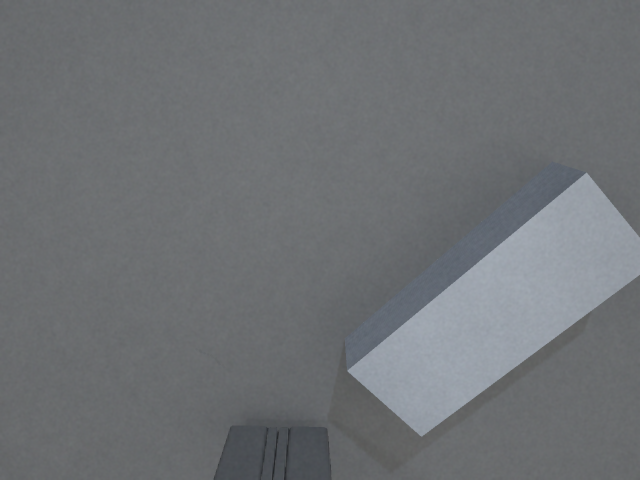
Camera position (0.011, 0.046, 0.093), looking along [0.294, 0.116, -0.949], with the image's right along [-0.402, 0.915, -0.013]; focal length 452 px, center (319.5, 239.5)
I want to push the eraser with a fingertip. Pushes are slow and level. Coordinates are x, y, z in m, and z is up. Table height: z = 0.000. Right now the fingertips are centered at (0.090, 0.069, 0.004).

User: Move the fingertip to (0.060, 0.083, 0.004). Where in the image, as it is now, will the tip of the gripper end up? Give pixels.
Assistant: (385, 367)

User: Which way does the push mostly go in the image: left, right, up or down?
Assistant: right

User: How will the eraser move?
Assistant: It slides along with almost no turn.
